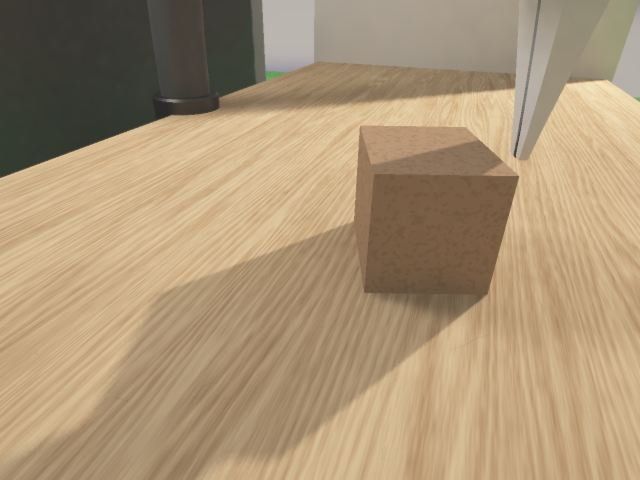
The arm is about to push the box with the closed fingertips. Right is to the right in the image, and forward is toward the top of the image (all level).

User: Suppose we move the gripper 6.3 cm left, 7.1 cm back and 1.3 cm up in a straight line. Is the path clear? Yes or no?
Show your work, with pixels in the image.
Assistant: Path of the gripper's tip: (518, 157) to (451, 180)
Height above the table: 5.6 cm to 6.9 cm
After 4.1 cm, a finger hits the box at (495, 154).
Answer: No
